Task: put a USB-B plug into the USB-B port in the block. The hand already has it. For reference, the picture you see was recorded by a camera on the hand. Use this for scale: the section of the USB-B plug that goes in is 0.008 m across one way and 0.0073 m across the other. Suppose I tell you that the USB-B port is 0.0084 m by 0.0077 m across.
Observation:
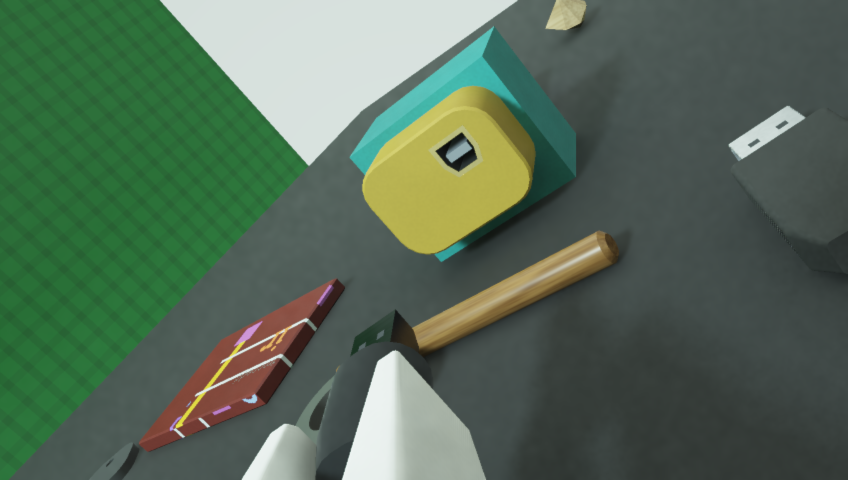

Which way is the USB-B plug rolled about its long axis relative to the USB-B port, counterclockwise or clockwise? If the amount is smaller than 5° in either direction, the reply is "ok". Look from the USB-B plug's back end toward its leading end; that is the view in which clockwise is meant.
ok
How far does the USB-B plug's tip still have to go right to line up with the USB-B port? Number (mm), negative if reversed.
0.1
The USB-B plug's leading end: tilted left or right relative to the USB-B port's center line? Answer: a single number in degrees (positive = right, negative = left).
-5
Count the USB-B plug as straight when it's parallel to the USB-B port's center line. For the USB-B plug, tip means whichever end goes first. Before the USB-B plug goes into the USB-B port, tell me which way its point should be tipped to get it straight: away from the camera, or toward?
Toward
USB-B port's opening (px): (458, 153)
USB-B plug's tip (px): (390, 339)
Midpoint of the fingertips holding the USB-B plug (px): (369, 428)
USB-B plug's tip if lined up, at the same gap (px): (391, 339)
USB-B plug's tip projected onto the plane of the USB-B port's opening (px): (457, 153)
